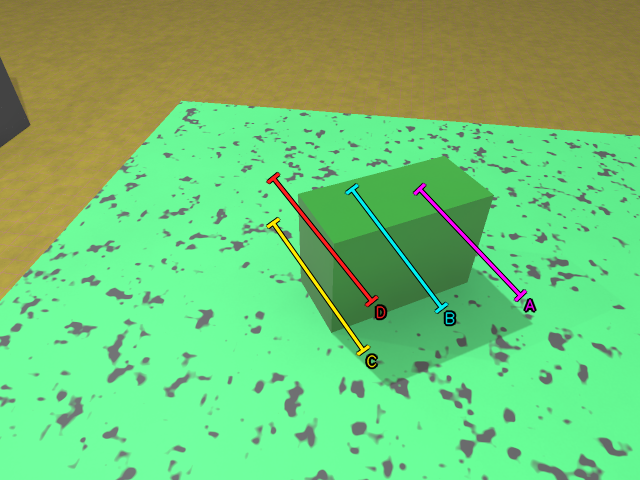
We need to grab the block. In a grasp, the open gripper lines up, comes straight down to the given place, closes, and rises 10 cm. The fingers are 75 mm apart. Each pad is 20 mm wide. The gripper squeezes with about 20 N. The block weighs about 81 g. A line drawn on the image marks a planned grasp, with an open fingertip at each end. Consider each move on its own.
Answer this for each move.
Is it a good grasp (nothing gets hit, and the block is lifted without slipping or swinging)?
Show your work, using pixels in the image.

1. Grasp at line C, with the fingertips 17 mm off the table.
Open fingertips: (273, 222) and (363, 350)
Way in: clear.
The fingers overlap it by 29 mm from their tips.
Width at the pads: 31 mm
Once gripped, the pads press on it head-on.
Weight: about 81 g
Center of mass: (389, 241), 30 mm horizontally from the middle of where it's gripped
The pads can hold that.
Answer: Yes.

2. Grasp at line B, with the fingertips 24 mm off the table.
Open fingertips: (352, 189) and (441, 307)
Way in: clear.
The fingers overlap it by 22 mm from their tips.
Width at the pads: 31 mm
Once gripped, the pads press on it head-on.
Weight: about 81 g
Center of mass: (389, 241), 1 mm horizontally from the middle of where it's gripped
The pads can hold that.
Answer: Yes.
